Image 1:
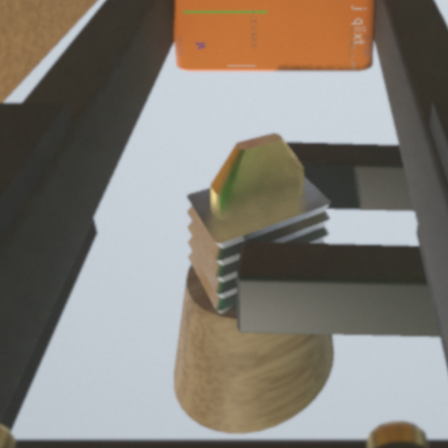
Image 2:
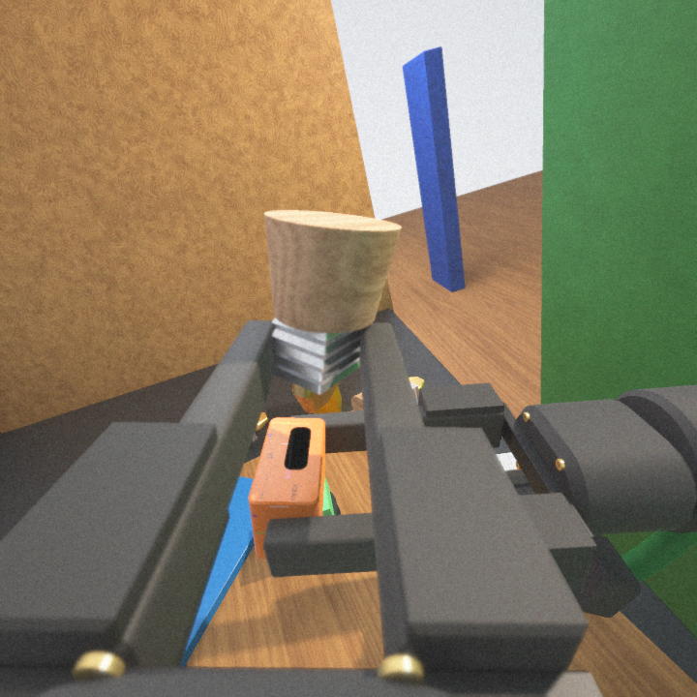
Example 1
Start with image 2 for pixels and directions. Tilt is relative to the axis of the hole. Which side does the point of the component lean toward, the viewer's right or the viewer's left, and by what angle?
The viewer's left, 6°

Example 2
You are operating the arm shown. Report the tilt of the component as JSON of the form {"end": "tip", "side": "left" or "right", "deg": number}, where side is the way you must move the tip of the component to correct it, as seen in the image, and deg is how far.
{"end": "tip", "side": "right", "deg": 6}

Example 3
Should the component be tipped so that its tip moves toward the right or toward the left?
Its tip should move toward the right.

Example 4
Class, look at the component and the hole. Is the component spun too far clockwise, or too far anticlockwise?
clockwise

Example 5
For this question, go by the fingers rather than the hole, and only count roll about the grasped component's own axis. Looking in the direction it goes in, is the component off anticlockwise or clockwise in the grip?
clockwise

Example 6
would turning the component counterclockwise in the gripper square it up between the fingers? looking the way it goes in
yes

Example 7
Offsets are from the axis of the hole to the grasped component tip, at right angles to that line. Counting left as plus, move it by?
10 mm

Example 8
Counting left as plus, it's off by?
-10 mm
